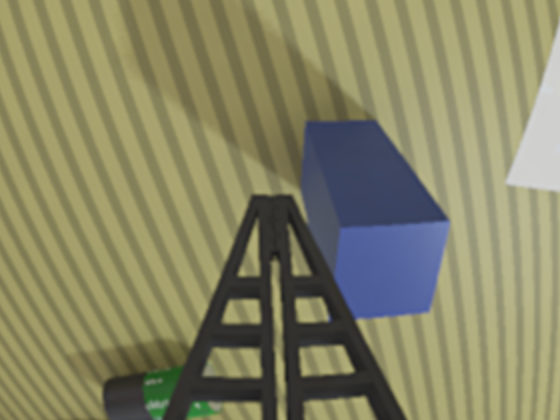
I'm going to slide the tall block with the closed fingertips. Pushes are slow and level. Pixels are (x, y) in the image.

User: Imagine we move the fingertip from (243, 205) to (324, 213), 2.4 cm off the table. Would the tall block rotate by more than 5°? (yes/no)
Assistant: yes
